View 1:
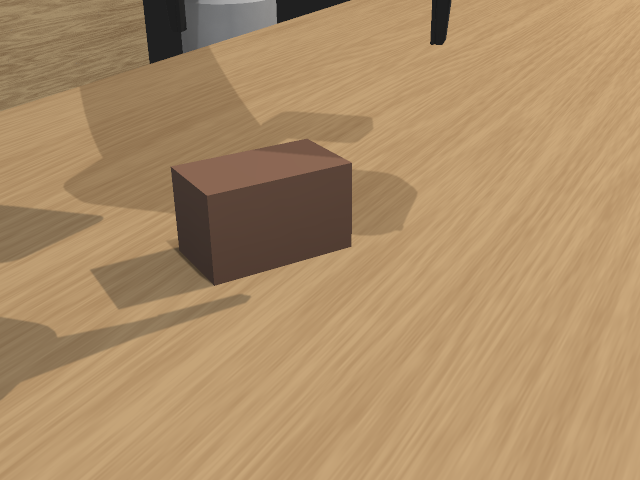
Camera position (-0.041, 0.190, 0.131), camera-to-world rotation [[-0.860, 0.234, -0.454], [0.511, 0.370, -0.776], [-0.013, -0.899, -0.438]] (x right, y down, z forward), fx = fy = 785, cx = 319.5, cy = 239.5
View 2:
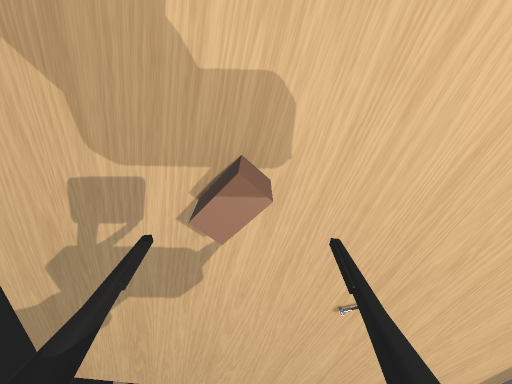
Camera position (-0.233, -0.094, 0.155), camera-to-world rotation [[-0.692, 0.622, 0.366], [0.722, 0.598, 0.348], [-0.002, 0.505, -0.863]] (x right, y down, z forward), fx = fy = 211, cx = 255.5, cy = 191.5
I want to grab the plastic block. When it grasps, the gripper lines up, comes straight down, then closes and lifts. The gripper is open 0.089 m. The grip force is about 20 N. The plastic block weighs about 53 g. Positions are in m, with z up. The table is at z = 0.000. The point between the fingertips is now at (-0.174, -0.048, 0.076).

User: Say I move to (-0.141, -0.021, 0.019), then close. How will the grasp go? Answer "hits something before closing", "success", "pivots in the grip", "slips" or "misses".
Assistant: slips
